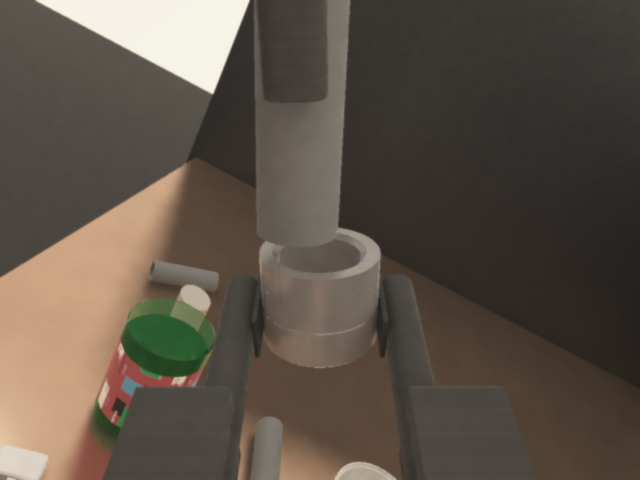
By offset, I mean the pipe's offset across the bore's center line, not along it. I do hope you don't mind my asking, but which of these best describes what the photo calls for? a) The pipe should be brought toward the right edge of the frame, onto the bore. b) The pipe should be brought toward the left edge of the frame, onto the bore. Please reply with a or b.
a
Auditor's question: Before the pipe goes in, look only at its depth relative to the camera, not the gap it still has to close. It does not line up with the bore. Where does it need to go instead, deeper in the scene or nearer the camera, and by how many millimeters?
Nearer the camera, 1.0 mm
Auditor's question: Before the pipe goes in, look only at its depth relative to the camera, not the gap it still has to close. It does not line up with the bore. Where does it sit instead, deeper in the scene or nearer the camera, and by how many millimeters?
Deeper in the scene, 1.0 mm
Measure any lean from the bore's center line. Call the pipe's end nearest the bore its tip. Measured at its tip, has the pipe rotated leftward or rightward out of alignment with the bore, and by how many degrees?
Leftward, 2°
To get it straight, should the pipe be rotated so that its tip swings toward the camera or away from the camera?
Away from the camera
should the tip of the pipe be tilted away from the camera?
yes
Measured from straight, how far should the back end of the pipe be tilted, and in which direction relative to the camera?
2°, toward the camera
